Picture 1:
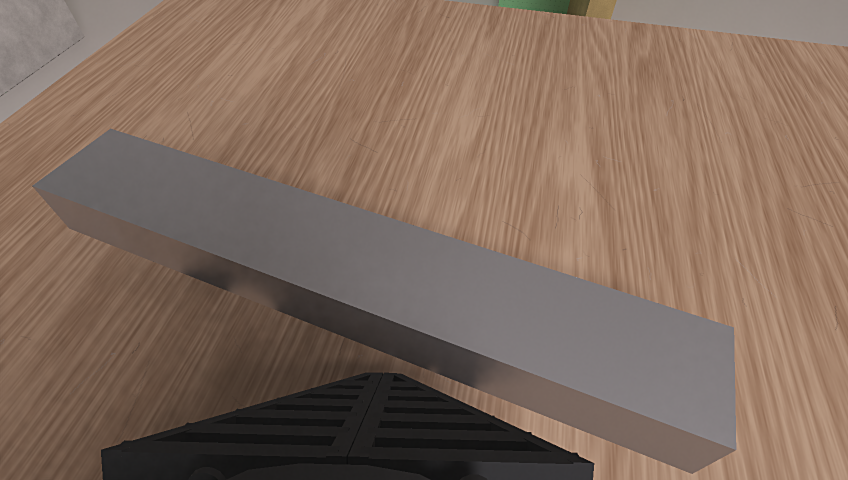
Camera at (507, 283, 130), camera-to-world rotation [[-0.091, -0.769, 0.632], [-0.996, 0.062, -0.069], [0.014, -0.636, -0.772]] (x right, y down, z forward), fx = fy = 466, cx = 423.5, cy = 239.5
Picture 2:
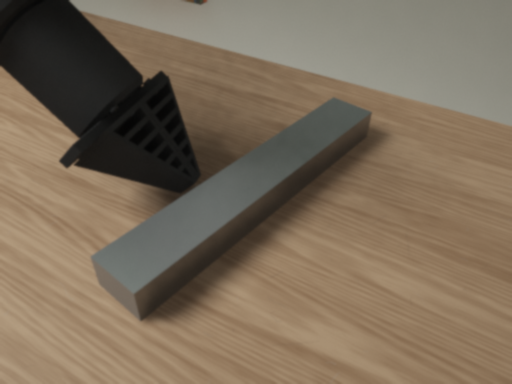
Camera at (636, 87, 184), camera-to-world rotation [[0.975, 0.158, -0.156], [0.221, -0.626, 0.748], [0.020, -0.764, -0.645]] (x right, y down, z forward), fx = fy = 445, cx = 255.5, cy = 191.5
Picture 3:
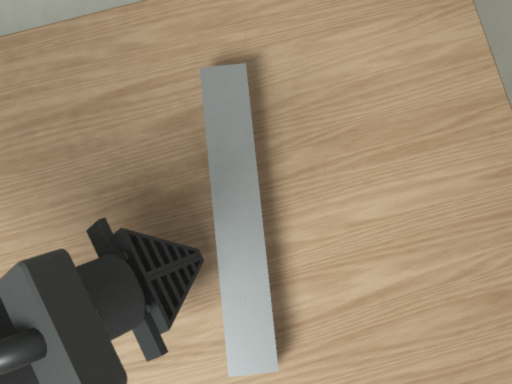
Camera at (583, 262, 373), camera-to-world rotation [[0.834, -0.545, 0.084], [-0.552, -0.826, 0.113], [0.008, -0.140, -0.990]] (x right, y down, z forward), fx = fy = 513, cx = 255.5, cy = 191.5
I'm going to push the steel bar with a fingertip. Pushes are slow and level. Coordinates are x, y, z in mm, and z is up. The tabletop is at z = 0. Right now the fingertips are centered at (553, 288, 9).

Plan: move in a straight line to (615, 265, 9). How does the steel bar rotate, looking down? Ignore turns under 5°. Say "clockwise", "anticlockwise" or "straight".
anticlockwise

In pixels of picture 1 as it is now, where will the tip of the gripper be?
(442, 219)

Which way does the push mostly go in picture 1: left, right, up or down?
up

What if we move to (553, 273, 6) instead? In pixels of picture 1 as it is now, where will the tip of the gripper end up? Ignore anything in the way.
(438, 400)

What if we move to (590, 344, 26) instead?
(168, 260)
